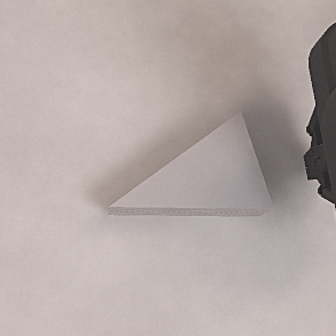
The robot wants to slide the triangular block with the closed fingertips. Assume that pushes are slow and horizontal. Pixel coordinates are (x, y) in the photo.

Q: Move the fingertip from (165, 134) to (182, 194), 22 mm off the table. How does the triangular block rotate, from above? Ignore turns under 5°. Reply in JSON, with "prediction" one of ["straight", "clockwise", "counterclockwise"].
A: {"prediction": "counterclockwise"}
